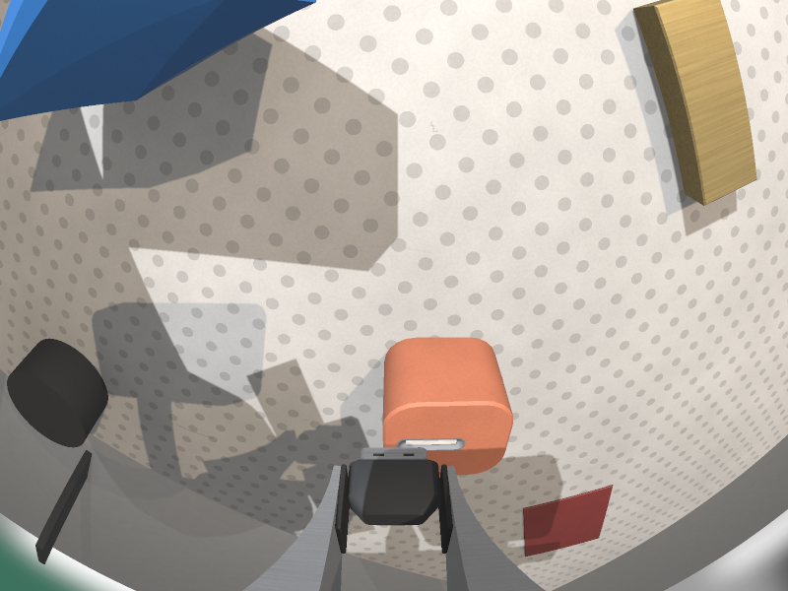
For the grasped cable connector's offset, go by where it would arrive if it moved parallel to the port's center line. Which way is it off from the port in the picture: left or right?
Left
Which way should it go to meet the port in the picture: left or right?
Right
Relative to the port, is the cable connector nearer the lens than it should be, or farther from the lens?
Nearer
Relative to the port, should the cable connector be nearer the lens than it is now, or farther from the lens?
Farther
